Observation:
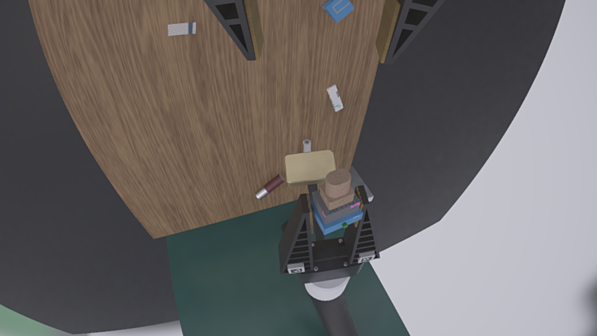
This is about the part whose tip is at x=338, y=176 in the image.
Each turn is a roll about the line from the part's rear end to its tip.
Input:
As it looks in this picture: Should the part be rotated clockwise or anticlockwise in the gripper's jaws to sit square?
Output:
Clockwise
